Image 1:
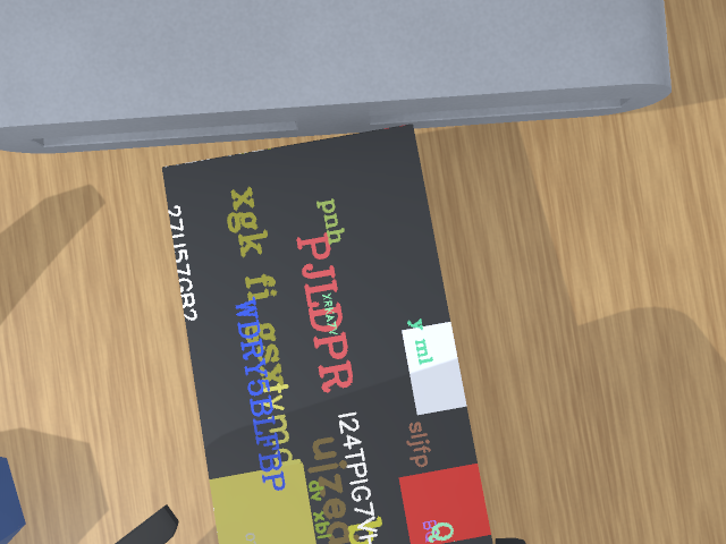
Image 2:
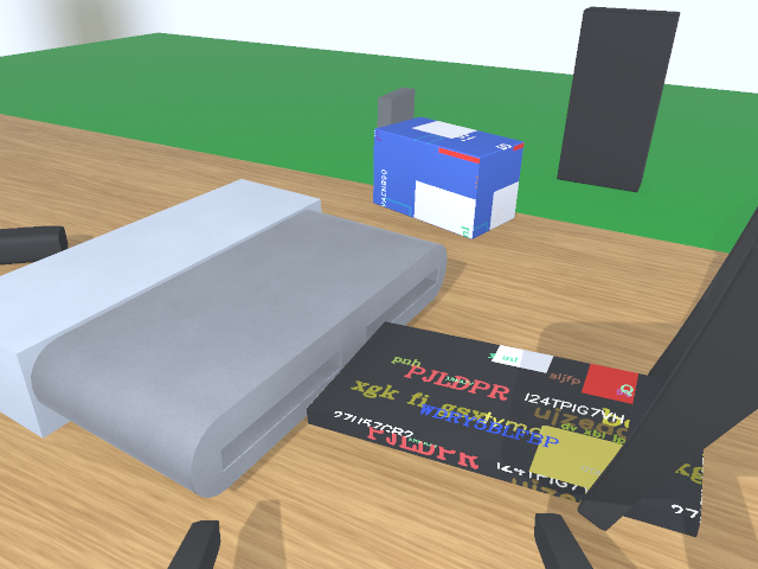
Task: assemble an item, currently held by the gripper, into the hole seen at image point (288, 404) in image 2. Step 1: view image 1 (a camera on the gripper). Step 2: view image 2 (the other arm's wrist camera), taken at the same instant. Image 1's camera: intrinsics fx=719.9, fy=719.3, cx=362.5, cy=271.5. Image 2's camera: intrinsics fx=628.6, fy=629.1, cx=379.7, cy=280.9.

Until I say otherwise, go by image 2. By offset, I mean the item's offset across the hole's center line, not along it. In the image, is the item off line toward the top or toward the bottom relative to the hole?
Toward the top
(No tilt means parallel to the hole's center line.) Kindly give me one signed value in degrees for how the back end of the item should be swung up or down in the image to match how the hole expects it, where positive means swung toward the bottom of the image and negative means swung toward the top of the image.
+7°
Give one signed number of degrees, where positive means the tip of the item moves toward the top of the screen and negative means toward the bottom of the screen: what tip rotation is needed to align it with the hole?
7
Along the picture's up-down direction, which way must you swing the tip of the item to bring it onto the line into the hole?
Upward
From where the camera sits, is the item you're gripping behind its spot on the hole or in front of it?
Behind
